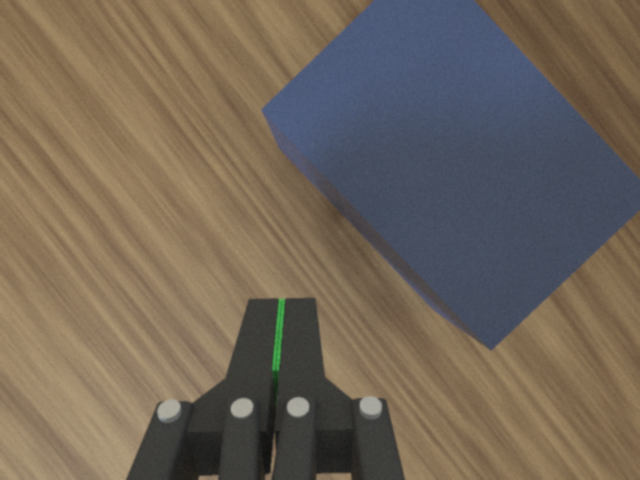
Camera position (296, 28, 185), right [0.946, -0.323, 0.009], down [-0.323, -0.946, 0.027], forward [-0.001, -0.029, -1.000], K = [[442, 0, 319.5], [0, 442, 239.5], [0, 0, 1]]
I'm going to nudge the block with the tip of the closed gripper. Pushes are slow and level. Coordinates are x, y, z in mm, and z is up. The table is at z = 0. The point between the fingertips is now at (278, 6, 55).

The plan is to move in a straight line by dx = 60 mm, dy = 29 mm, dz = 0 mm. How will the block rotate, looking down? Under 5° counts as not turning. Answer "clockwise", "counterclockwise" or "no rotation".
no rotation

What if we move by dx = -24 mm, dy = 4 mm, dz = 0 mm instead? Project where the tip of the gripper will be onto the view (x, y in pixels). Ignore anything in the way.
(200, 331)

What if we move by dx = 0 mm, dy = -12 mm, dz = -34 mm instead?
(300, 331)

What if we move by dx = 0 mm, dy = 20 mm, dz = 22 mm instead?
(249, 261)

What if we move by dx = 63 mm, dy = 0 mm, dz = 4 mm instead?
(492, 250)

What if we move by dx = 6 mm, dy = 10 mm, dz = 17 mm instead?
(289, 286)

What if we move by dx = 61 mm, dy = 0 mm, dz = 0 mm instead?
(479, 252)

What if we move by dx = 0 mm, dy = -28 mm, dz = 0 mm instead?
(314, 407)

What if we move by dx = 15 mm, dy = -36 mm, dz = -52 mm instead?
(354, 362)
